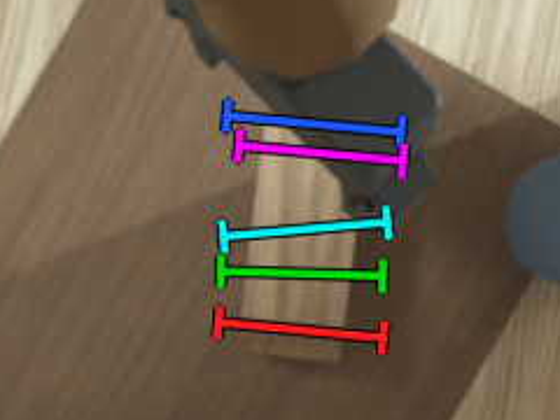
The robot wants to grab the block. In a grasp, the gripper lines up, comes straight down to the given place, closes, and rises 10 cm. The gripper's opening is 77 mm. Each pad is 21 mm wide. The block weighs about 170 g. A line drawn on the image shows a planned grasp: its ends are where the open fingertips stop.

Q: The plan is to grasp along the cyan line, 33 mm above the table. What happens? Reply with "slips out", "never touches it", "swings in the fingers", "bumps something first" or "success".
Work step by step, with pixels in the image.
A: Open fingertips: (223, 236) and (387, 222)
Way in: clear.
The fingers overlap it by 37 mm from their tips.
Width at the pads: 52 mm
Once gripped, the pads press on it about 5° from head-on.
Weight: about 170 g
Center of mass: (303, 247), 9 mm horizontally from the middle of where it's gripped
The pads can hold that.
Answer: success
